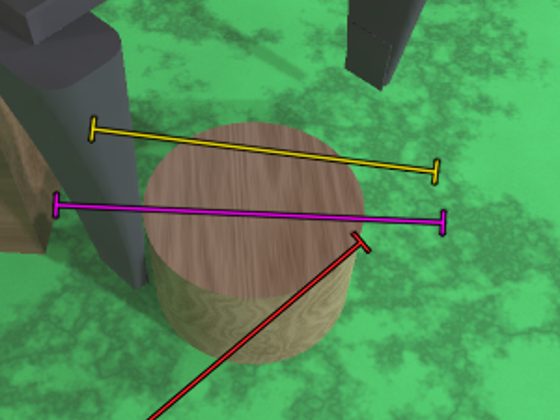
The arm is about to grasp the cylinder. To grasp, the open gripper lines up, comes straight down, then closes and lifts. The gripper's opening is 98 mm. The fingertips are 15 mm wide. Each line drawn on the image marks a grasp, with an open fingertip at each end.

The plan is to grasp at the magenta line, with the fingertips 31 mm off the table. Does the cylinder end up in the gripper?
Yes
